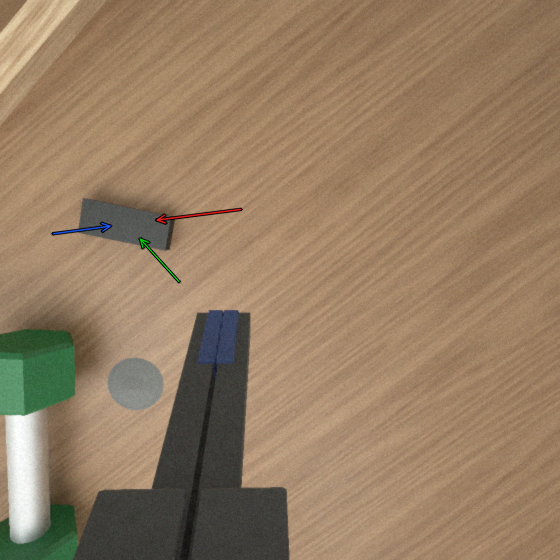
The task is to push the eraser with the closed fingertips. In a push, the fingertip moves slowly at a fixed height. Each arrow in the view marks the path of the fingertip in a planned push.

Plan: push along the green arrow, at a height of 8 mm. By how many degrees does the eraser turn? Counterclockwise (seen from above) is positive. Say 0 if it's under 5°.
12
